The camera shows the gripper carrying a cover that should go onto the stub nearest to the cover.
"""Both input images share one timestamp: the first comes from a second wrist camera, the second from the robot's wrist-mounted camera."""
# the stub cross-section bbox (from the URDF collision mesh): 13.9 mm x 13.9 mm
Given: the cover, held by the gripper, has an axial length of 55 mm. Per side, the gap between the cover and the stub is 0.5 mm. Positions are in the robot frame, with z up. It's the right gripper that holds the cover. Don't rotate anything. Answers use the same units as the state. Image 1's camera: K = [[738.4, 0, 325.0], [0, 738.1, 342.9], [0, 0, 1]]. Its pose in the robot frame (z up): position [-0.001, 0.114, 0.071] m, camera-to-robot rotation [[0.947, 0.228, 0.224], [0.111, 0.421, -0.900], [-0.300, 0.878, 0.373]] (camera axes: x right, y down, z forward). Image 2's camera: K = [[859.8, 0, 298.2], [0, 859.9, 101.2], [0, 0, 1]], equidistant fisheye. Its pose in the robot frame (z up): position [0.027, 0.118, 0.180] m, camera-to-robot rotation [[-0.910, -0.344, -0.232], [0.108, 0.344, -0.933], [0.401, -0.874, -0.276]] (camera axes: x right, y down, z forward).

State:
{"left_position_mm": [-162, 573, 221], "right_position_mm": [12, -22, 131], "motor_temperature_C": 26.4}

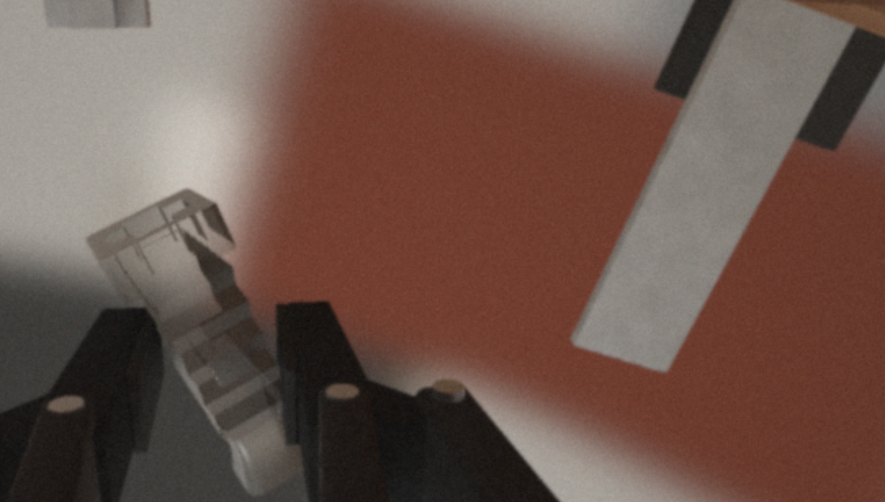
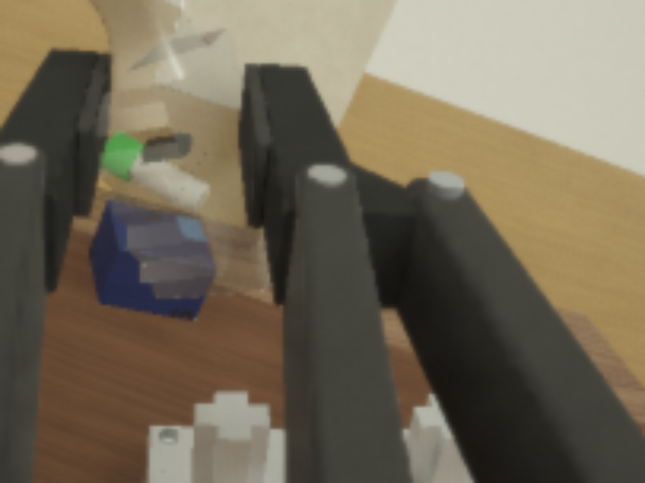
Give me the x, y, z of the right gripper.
[12, -22, 131]
